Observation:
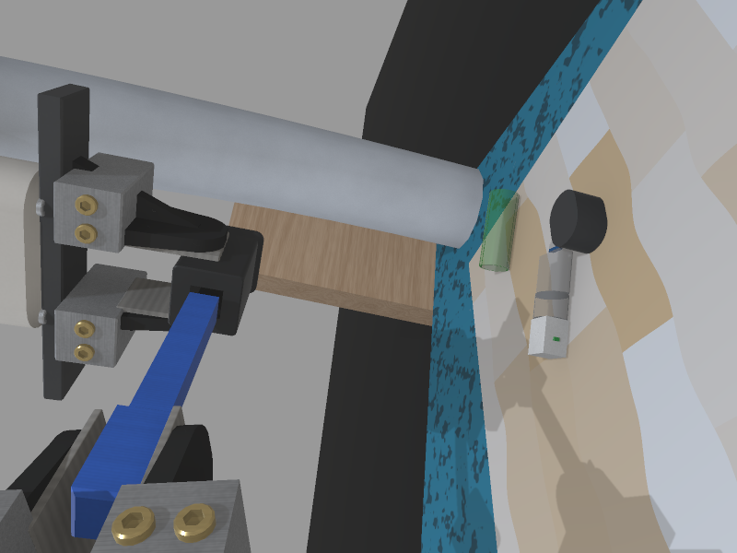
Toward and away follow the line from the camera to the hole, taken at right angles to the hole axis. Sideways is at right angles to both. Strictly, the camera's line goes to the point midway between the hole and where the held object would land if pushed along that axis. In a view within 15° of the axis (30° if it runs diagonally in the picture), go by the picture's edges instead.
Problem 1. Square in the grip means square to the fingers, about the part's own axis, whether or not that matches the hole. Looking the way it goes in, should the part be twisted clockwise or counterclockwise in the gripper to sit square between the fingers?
It should be twisted counterclockwise in the gripper.
